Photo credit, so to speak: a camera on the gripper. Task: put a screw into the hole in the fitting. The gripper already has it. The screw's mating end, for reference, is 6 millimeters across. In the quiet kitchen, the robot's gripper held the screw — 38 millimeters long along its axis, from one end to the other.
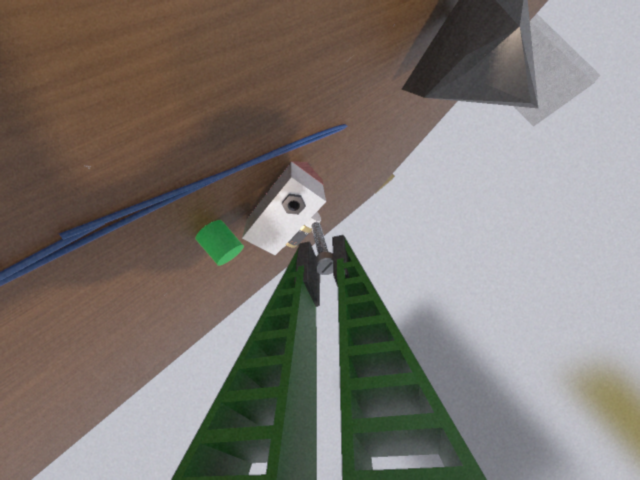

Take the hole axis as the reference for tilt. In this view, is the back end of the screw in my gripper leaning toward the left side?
No

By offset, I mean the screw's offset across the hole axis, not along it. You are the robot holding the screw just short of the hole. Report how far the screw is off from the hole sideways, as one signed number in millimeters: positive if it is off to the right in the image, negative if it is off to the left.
+13 mm

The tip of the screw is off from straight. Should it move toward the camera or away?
toward

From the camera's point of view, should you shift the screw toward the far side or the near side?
The far side
